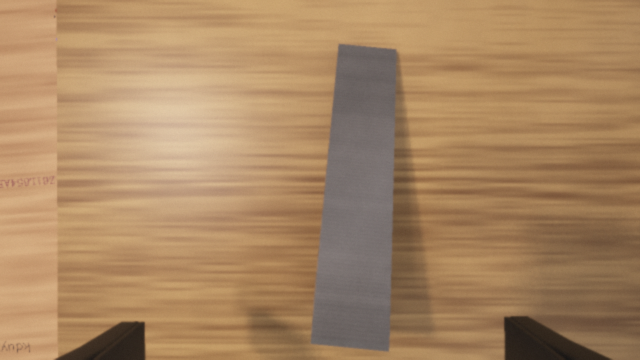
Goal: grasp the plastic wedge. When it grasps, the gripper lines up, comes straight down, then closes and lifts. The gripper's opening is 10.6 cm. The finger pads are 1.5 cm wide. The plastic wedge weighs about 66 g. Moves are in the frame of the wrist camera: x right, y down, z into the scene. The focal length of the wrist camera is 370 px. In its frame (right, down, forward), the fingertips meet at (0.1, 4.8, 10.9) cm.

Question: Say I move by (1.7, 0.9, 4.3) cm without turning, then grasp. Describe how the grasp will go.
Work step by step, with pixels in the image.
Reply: Open fingertips: (235, 321) and (492, 317)
Their height above the table: 1.4 cm
Way in: clear.
The fingers overlap it by 3.2 cm from their tips.
Width at the pads: 2.5 cm
Once gripped, the pads press on it head-on.
Weight: about 66 g
Center of mass: (353, 215), 3.9 cm horizontally from the middle of where it's gripped
The pads can hold that.
Answer: It's held firmly, and lifts cleanly.

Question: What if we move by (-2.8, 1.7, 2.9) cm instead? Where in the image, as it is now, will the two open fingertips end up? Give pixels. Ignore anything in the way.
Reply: (108, 355) and (390, 352)
